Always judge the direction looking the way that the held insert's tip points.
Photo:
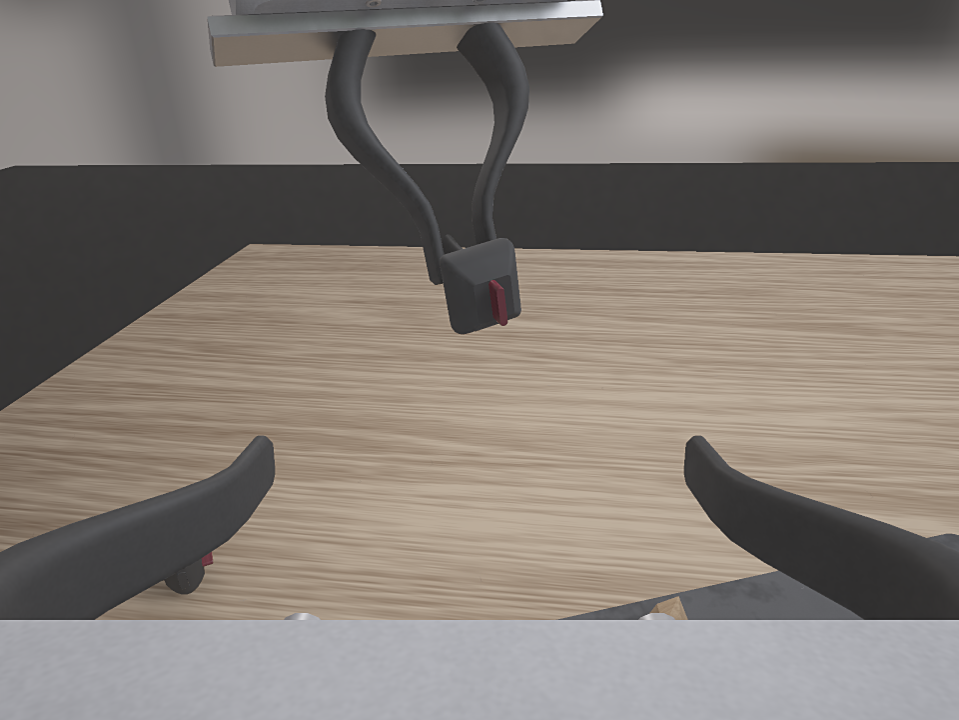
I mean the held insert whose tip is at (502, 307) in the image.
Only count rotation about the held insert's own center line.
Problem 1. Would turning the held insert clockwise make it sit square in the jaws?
no
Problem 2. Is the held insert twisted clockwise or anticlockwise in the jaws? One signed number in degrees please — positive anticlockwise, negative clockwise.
-7
